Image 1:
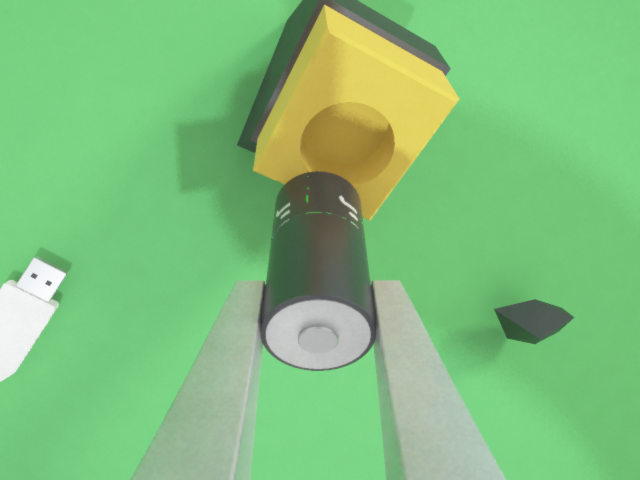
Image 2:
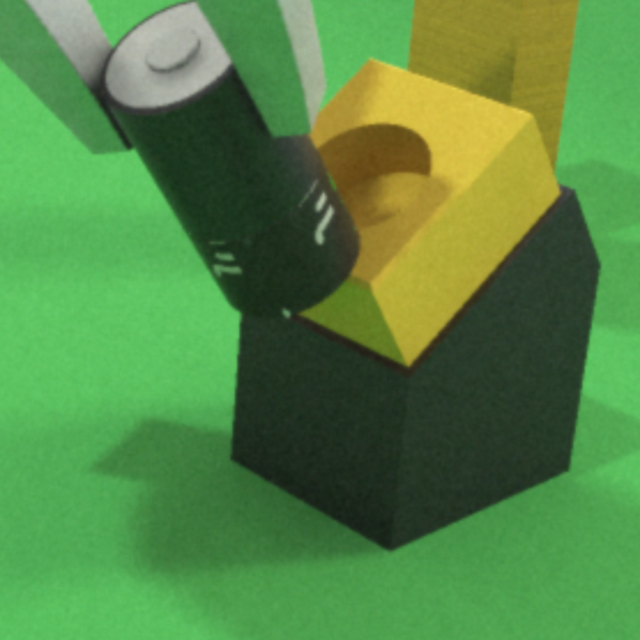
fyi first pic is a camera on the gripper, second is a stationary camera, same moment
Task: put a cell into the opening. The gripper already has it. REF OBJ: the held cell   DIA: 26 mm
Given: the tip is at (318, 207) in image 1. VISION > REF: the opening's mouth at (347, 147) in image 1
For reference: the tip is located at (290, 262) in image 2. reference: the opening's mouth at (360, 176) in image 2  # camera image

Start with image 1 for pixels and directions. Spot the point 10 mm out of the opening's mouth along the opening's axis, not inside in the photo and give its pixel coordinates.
(350, 165)
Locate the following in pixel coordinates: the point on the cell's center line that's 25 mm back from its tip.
(318, 262)
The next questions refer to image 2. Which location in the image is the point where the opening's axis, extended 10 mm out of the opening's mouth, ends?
(342, 137)
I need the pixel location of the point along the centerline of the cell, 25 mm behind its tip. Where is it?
(235, 163)
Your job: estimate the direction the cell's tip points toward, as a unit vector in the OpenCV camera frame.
[0.37, 0.62, 0.69]
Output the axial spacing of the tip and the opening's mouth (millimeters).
0 mm
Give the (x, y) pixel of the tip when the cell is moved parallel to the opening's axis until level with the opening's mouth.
(291, 264)
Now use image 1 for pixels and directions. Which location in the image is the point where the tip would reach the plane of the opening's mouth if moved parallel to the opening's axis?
(318, 206)
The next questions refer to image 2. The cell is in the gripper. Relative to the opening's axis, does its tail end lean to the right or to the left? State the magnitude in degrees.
Left, 1°
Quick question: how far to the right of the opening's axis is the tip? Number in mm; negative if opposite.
-18
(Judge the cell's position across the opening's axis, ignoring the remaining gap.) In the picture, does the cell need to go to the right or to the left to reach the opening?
It needs to go to the right.
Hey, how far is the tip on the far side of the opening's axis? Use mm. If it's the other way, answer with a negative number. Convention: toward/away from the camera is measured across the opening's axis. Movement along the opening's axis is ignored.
-13
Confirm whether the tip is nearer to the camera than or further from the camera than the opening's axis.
Nearer
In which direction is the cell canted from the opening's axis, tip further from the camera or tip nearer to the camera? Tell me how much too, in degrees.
Nearer, 1°
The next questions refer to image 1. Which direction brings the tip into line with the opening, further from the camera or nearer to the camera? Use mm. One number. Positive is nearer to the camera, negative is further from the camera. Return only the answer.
19
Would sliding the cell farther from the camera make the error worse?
Yes
